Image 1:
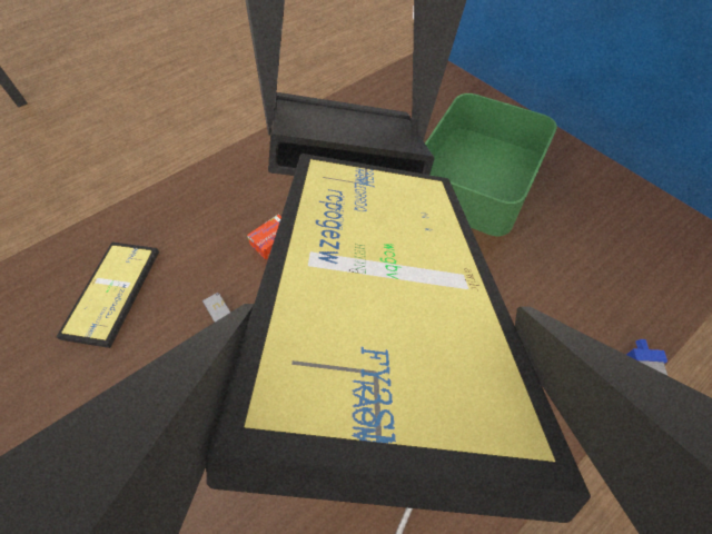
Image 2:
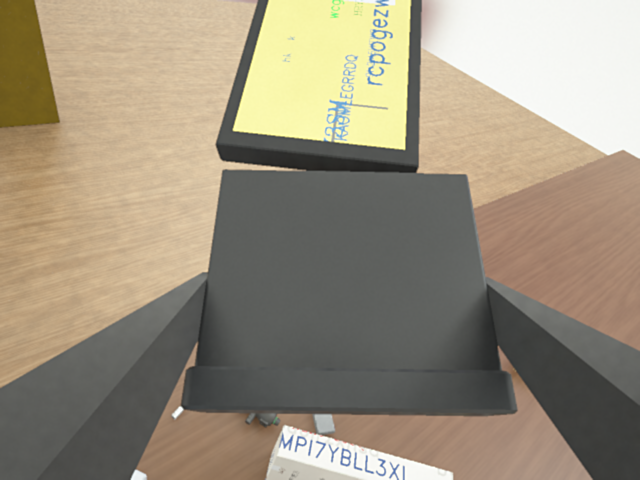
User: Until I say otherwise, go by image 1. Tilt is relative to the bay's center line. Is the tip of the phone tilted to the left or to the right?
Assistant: The tip is tilted to the right.

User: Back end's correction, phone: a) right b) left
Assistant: a

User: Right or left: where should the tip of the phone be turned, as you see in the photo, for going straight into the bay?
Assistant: left

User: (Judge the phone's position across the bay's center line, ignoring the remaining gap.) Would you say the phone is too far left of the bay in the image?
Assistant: No

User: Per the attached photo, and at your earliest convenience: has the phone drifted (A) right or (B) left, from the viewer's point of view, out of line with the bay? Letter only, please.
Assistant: A

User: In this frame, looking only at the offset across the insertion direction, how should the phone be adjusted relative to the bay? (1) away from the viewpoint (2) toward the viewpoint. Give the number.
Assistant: 2

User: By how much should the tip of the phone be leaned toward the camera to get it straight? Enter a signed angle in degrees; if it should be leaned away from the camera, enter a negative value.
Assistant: 3°

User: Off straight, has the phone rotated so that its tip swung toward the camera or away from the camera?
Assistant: Away from the camera

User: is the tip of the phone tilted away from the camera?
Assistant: yes

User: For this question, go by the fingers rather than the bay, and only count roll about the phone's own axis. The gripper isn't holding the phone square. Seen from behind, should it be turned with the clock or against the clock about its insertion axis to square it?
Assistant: It should be turned against the clock.

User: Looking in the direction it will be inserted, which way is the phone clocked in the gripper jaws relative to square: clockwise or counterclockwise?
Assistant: Clockwise
